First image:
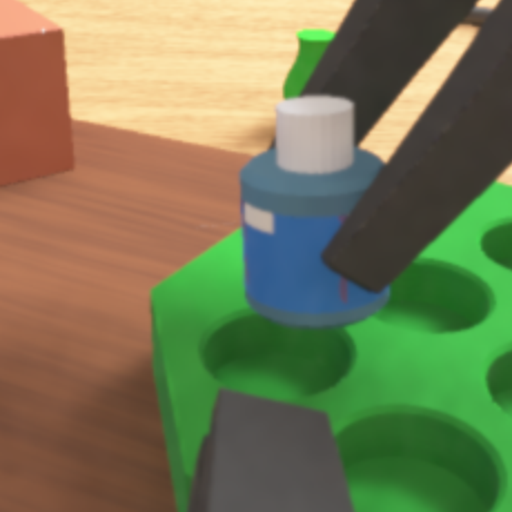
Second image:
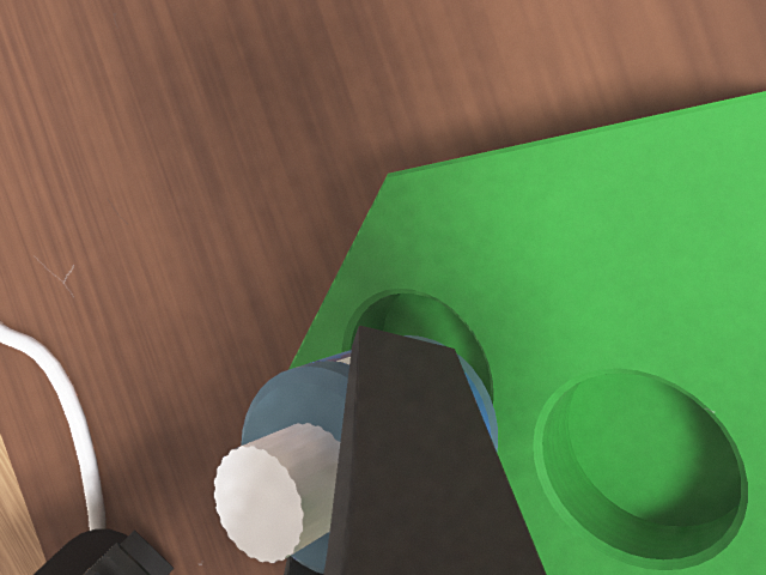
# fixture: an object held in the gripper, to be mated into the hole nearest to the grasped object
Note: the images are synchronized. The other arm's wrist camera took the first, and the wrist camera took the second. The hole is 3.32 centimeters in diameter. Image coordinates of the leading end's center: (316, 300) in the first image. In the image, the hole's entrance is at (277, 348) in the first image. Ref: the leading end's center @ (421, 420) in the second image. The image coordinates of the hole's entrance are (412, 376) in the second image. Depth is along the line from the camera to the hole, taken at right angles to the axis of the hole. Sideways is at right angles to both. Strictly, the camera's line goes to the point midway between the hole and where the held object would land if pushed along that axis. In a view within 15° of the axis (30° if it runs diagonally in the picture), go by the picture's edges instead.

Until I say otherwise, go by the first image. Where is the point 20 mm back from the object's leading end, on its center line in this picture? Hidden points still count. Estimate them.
(315, 216)
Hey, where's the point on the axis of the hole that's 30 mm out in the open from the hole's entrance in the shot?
(282, 231)
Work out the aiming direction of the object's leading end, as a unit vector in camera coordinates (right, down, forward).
[0.04, 0.93, 0.37]
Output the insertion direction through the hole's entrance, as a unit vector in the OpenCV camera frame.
[-0.02, 0.87, 0.48]
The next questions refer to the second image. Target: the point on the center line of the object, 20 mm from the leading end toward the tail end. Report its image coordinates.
(359, 452)
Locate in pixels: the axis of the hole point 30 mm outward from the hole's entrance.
(314, 434)
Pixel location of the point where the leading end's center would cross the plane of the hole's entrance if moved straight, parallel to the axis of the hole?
(451, 400)
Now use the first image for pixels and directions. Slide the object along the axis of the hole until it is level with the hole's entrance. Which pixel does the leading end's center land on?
(314, 339)
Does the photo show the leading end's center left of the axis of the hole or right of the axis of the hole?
right
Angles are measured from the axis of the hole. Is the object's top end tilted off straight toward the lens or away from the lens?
Away from the lens, 7 degrees.
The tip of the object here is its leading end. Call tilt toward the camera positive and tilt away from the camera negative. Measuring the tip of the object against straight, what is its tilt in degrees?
+7°
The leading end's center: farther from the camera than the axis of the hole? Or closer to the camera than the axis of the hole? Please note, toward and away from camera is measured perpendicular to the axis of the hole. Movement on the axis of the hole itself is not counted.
farther
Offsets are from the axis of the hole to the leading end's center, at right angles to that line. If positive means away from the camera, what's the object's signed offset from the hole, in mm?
+4.3 mm
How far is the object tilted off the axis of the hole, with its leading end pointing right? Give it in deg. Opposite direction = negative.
4
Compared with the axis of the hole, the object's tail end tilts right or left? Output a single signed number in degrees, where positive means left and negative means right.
4
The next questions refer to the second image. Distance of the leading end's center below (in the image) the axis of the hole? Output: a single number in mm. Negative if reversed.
7.9
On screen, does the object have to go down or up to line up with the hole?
Up
